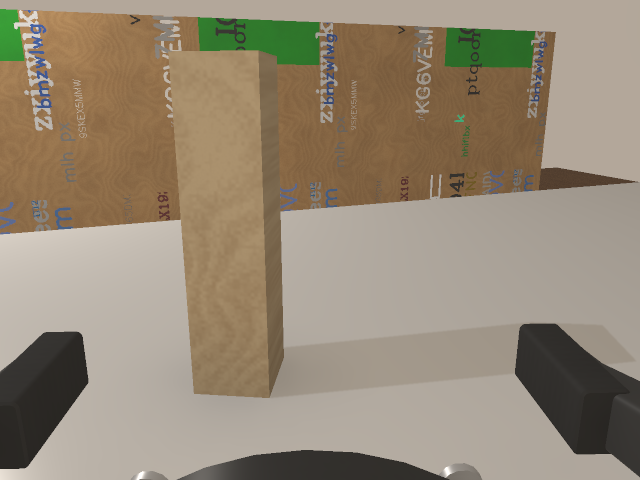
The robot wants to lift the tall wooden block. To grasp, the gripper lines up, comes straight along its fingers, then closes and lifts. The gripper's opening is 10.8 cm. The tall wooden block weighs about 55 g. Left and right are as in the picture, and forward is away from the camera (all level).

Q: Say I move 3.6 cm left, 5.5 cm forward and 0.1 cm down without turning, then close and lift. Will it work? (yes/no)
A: yes

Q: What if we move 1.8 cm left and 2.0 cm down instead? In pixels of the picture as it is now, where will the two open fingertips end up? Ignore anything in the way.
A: (25, 427) and (440, 418)
